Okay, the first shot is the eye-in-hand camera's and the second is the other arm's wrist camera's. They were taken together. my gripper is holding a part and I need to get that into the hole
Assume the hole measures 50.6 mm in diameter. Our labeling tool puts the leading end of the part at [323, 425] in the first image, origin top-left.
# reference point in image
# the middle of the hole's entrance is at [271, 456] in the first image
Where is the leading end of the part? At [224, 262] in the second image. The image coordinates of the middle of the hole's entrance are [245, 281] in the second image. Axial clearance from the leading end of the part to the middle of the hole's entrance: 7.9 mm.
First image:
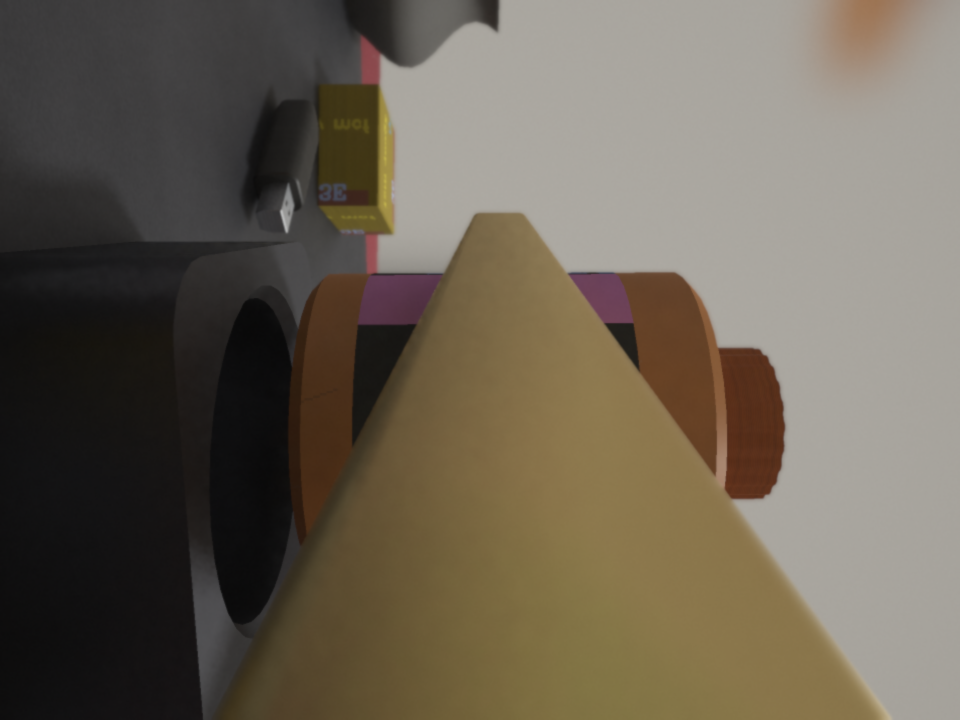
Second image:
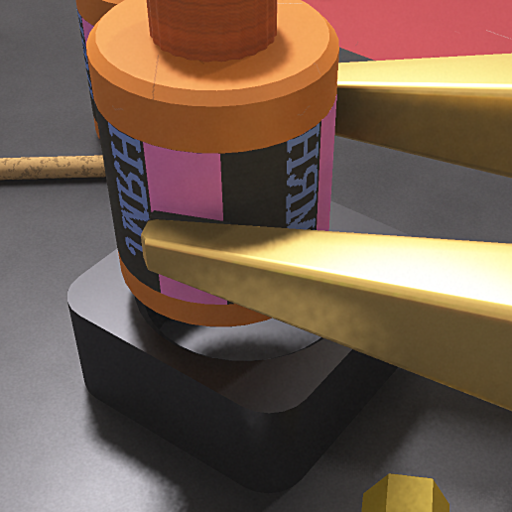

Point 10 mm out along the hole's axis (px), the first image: [334, 456]
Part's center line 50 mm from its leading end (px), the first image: [631, 423]
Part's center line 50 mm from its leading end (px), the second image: [215, 69]
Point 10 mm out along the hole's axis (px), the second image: [244, 250]
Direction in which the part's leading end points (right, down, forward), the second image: [-0.04, 0.69, 0.72]
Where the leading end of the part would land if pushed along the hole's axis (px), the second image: [225, 286]
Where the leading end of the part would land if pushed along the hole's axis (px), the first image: [274, 425]
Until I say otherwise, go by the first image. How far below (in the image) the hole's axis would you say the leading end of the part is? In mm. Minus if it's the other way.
-5.0
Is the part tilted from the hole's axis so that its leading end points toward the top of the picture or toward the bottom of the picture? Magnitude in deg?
0°
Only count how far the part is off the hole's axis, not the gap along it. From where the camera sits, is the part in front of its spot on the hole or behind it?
behind
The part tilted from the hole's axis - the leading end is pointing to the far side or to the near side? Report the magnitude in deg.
0°
